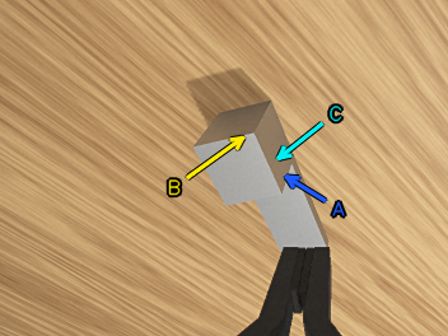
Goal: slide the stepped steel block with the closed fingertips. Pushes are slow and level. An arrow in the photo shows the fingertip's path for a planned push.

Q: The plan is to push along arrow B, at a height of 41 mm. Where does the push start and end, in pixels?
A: From (188, 177) to (242, 138)

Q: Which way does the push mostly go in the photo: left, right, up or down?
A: right

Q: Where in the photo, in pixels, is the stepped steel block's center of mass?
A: (262, 172)

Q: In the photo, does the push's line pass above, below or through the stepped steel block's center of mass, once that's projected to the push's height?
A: Above it

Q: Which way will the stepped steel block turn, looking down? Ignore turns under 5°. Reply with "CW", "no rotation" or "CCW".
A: CW
